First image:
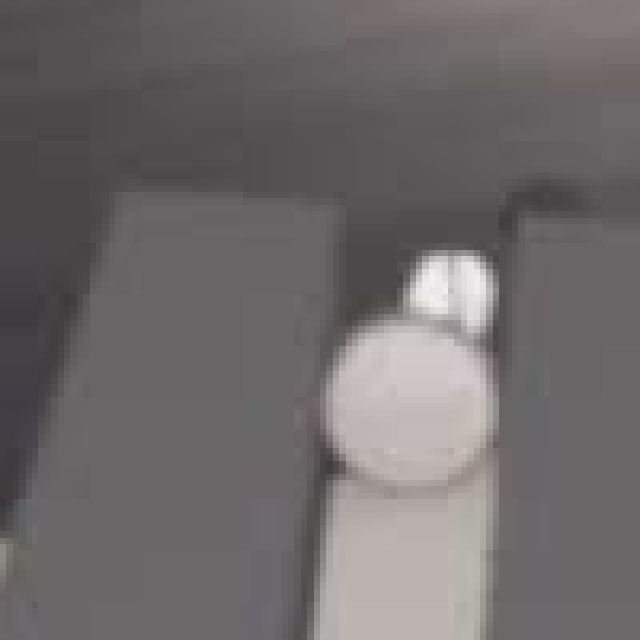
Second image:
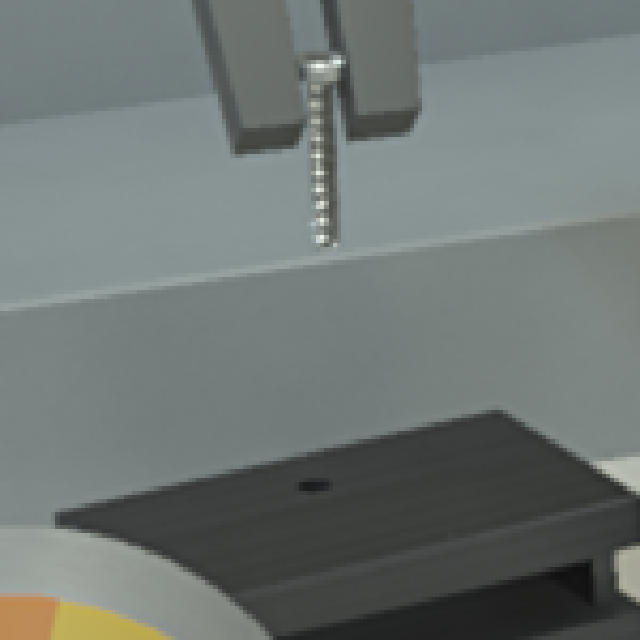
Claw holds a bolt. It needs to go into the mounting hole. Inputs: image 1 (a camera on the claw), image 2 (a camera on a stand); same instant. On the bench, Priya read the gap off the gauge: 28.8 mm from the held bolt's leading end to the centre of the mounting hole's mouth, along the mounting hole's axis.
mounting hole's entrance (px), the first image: [545, 221]
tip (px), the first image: [452, 294]
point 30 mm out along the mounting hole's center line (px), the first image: [527, 352]
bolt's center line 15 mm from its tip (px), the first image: [424, 369]
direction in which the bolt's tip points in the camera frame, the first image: [-0.01, -0.21, 0.98]
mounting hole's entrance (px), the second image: [314, 485]
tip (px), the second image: [327, 245]
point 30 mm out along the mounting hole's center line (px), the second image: [298, 233]
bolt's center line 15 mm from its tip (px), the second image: [322, 116]
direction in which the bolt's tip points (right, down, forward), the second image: [0.05, 0.93, 0.35]
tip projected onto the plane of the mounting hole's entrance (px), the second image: [342, 487]
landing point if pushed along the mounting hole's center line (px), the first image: [482, 178]
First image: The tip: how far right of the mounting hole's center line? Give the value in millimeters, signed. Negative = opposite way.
-2.8
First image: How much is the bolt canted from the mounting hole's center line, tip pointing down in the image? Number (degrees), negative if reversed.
1
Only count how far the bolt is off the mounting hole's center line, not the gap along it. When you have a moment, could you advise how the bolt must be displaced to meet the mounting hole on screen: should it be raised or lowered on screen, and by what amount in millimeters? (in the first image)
Lowered, 2.0 mm
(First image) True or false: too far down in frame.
False
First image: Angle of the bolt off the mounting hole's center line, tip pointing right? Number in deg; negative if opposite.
1
